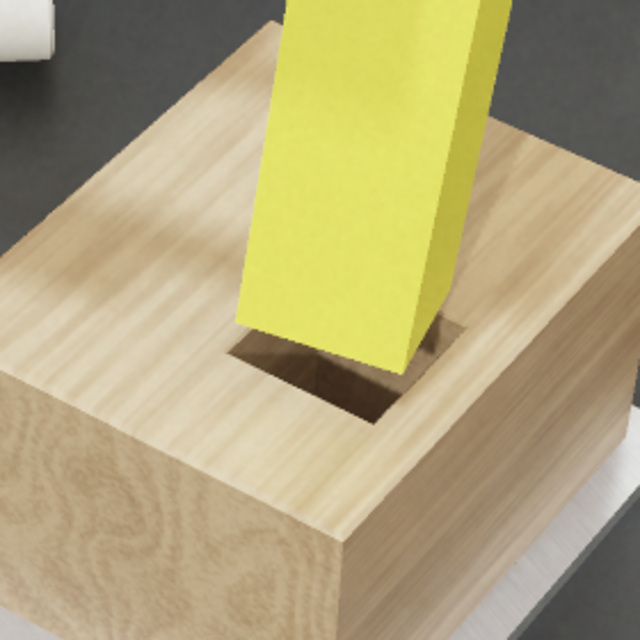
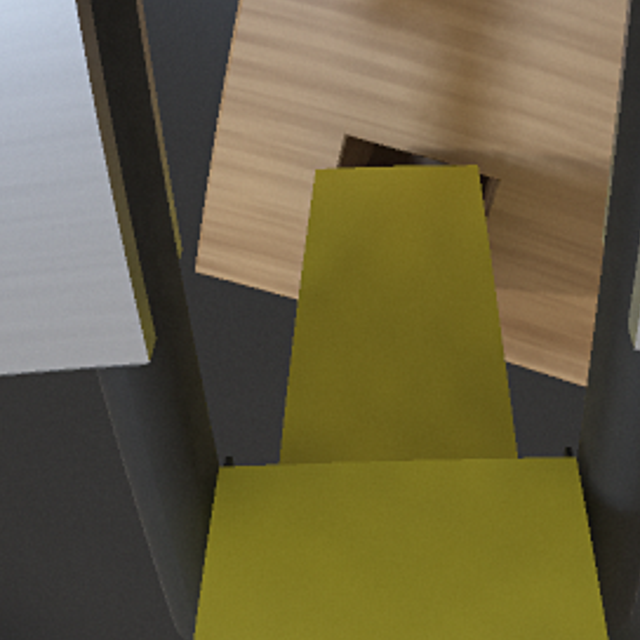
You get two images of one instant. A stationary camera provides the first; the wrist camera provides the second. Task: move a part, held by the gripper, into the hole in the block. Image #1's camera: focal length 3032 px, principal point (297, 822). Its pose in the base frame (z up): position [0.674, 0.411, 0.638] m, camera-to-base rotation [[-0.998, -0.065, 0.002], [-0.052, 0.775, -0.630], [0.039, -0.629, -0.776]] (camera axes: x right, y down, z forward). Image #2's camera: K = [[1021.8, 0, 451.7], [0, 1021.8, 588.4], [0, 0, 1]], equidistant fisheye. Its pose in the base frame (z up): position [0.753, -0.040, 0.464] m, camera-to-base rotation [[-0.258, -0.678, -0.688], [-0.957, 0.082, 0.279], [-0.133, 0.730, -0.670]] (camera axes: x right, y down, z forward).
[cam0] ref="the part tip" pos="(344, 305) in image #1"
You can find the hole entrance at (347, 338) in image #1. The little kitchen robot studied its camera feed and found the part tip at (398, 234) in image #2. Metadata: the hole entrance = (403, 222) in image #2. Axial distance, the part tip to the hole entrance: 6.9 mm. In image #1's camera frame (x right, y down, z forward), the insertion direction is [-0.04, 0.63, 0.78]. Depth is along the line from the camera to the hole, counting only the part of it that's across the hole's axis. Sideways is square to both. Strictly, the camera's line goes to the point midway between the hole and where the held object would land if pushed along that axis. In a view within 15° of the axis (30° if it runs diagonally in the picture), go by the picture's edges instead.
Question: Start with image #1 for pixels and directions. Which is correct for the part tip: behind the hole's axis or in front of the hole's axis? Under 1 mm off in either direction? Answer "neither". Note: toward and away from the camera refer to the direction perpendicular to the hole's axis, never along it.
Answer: neither

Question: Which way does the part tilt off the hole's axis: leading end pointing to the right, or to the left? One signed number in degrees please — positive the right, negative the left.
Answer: -6

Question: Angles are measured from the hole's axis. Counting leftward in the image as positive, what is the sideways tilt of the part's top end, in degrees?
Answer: -6°

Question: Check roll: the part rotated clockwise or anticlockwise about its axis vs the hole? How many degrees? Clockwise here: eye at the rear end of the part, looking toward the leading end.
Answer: anticlockwise, 15 deg

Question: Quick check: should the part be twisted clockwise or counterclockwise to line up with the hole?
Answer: clockwise

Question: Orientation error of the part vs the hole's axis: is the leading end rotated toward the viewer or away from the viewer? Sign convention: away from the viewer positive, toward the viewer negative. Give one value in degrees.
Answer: -9

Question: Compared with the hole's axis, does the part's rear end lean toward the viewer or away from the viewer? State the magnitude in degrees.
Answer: away, 9 deg
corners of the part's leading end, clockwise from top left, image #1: (289, 240), (450, 289), (402, 374), (235, 322)
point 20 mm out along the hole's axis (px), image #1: (353, 248)
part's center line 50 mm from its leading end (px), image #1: (394, 41)
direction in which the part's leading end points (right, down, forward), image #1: [-0.15, 0.73, 0.67]
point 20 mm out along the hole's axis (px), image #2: (384, 271)
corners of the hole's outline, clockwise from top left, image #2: (346, 136), (497, 180), (455, 304), (316, 263)
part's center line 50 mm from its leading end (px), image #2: (399, 401)
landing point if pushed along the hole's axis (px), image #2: (404, 218)
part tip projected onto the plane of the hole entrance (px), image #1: (342, 336)
